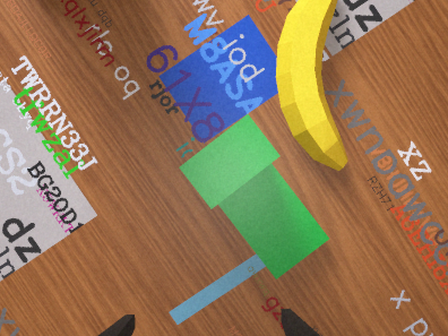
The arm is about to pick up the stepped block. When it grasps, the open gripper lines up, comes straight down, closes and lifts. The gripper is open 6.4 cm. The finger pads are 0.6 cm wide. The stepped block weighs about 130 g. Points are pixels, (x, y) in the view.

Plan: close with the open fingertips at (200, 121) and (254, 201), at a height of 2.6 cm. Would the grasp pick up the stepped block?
Yes
